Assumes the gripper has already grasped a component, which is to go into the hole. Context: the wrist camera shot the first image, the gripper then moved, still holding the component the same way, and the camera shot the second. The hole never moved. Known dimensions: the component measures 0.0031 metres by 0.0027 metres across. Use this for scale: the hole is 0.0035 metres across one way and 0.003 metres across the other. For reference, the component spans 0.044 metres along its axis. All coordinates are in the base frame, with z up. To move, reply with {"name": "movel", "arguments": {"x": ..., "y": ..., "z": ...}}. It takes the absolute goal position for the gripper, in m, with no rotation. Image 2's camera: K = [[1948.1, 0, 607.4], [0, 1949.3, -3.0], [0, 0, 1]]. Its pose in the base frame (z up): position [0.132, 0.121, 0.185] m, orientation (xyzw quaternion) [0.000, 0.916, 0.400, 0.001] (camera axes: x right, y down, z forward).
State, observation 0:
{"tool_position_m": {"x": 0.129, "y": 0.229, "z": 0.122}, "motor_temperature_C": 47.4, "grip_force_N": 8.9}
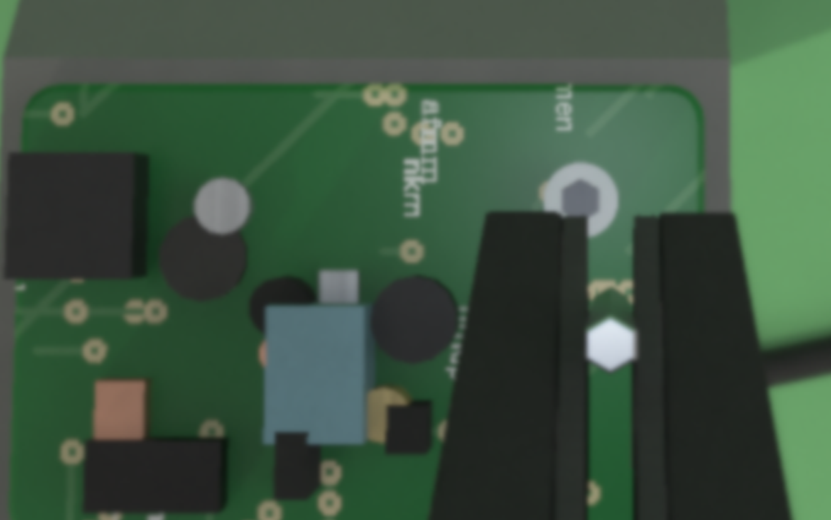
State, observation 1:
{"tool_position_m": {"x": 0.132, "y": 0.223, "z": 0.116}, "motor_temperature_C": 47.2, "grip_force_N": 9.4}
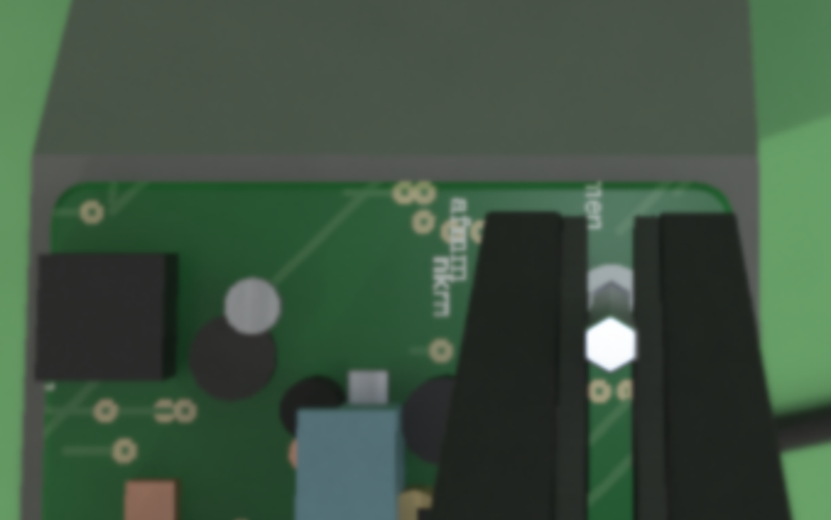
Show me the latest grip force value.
9.4 N
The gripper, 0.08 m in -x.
{"name": "movel", "arguments": {"x": 0.052, "y": 0.223, "z": 0.116}}
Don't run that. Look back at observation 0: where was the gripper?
{"x": 0.129, "y": 0.229, "z": 0.122}
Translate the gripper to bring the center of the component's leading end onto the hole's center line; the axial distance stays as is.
{"name": "movel", "arguments": {"x": 0.132, "y": 0.223, "z": 0.116}}
